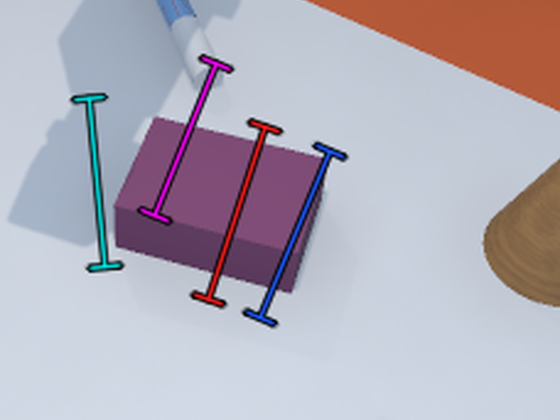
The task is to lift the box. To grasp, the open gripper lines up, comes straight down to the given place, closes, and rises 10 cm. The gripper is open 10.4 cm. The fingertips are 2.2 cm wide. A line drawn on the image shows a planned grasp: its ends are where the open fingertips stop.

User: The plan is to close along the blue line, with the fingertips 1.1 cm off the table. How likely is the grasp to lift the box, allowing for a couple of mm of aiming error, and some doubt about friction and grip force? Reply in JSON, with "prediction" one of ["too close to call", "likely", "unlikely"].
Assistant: {"prediction": "likely"}
